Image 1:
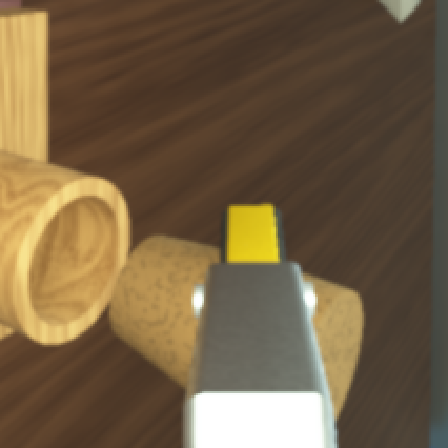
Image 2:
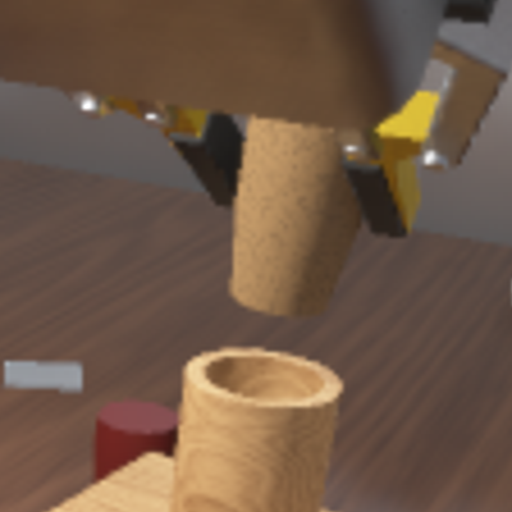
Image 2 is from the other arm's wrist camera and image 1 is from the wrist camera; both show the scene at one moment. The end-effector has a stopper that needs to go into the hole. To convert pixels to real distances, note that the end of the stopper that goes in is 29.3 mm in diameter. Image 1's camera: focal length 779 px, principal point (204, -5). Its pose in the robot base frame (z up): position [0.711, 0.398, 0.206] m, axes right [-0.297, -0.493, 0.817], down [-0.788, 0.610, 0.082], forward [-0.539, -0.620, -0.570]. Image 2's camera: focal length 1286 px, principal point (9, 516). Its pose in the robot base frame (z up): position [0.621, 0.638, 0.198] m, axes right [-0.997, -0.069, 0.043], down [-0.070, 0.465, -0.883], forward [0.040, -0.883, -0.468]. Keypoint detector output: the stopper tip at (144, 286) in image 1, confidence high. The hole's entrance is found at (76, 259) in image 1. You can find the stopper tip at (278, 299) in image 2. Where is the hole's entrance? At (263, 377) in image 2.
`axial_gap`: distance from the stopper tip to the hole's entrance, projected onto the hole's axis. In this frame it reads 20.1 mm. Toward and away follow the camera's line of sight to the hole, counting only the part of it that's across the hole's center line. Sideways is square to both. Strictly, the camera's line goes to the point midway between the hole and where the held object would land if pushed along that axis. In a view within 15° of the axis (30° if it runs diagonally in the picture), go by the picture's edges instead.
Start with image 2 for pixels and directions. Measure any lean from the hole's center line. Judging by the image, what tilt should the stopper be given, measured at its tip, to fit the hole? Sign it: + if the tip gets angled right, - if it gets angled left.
4°

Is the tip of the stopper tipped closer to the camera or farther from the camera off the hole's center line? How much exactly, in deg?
Farther, 1°
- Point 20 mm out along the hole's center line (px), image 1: (142, 284)
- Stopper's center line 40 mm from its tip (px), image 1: (306, 362)
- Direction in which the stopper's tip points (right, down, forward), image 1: [-0.82, -0.16, 0.55]
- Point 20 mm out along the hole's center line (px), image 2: (274, 299)
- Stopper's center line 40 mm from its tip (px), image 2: (317, 130)
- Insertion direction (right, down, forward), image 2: [-0.04, 0.88, 0.47]
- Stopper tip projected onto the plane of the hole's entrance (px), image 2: (267, 377)
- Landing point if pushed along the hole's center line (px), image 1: (78, 261)
